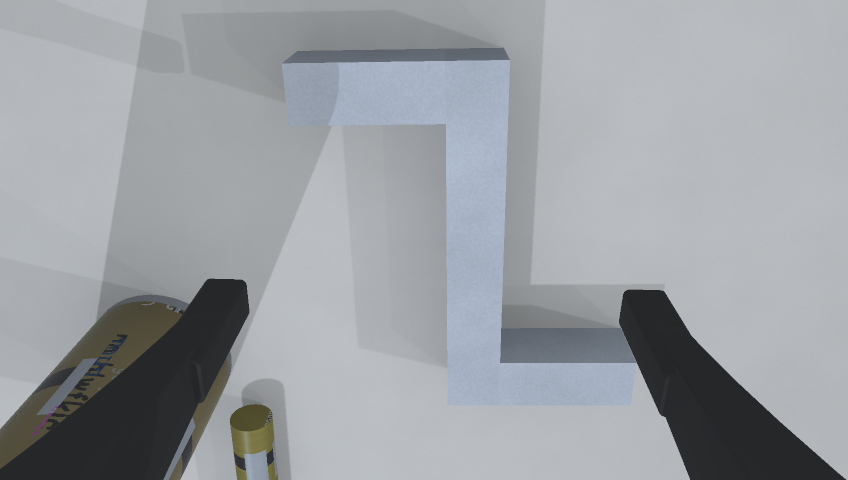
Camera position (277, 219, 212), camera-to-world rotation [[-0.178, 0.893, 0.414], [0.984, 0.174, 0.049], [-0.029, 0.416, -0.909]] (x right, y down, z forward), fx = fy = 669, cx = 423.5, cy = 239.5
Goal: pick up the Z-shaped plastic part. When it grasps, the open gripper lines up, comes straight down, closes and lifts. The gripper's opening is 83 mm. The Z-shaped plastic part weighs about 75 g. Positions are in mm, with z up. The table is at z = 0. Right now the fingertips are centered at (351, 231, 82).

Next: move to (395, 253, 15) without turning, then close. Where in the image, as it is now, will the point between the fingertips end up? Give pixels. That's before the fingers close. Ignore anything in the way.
(475, 324)

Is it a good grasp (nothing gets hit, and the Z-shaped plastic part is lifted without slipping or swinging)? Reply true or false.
true

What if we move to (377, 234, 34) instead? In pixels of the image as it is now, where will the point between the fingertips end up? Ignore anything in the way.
(429, 297)

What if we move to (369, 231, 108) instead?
(414, 444)

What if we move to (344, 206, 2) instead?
(364, 147)

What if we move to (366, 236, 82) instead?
(440, 362)

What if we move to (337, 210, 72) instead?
(352, 213)

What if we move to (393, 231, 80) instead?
(402, 440)

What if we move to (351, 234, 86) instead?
(446, 313)

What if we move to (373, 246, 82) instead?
(480, 392)
